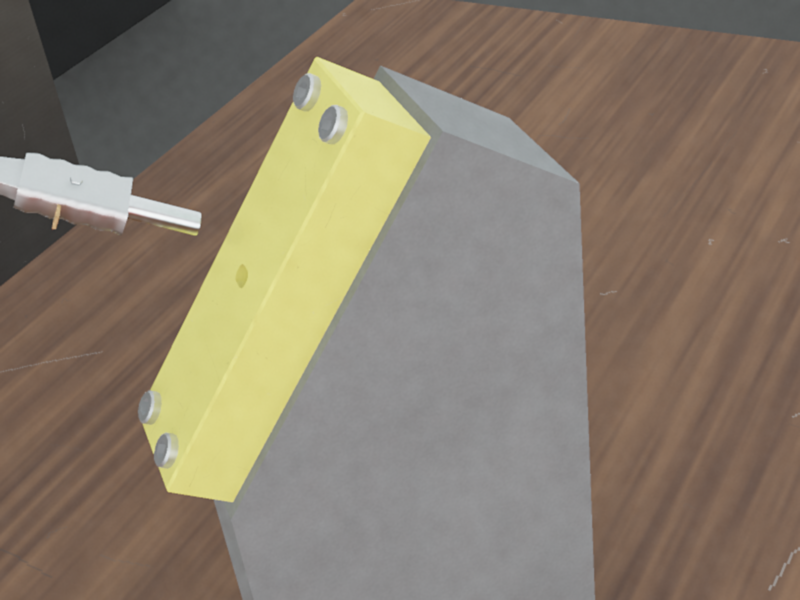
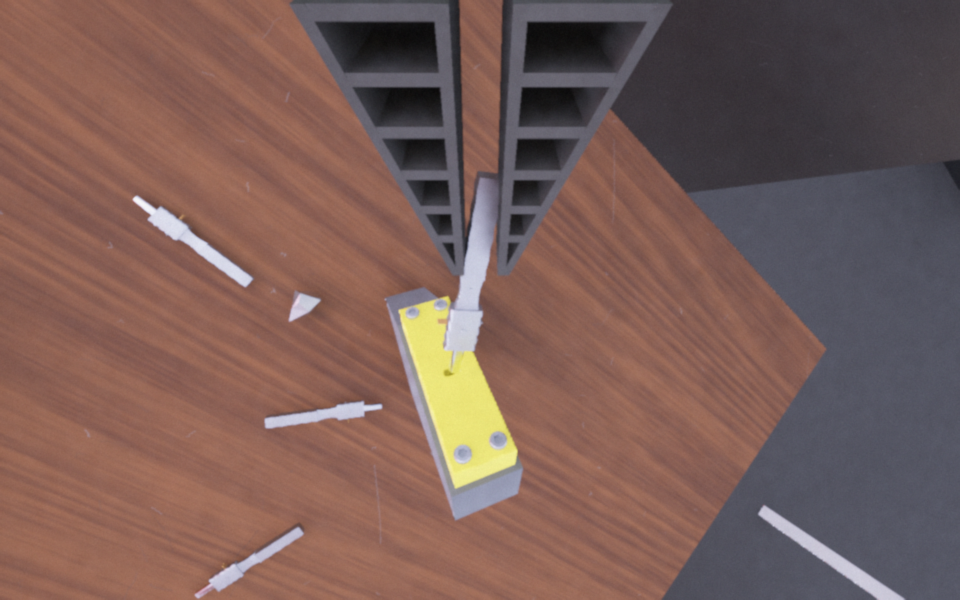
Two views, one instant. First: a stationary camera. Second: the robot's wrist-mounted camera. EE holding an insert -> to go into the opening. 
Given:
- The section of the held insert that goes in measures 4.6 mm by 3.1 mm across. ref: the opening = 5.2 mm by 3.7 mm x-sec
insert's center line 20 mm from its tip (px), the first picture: [87, 196]
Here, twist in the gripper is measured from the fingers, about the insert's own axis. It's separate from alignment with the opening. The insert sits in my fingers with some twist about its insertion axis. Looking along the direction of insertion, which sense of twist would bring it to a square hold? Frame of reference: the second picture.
Clockwise
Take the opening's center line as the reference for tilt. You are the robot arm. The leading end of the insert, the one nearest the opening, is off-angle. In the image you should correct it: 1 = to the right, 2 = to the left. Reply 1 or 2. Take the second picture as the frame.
1
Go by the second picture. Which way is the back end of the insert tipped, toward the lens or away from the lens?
Away from the lens
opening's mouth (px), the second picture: [449, 372]
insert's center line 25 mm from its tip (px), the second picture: [463, 321]
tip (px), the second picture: [454, 370]
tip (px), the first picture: [198, 224]
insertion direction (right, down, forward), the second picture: [0.00, 0.68, 0.73]
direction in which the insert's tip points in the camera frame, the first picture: [0.93, 0.22, 0.30]
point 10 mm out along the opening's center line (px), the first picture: [194, 263]
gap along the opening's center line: 12 mm
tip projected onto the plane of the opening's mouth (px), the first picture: [257, 241]
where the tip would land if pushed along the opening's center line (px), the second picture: [456, 386]
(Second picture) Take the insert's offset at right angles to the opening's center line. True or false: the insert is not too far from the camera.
True
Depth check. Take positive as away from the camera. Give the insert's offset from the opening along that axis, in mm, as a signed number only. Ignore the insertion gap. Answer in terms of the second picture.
-7
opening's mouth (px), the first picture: [241, 276]
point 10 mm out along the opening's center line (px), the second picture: [447, 359]
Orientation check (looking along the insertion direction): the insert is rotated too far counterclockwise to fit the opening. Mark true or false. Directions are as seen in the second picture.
False
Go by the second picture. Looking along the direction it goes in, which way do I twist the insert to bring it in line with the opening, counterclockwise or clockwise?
Twist it 14° counterclockwise.
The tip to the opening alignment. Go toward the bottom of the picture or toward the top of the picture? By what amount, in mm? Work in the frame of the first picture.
7 mm down
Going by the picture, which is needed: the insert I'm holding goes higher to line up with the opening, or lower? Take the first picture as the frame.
lower
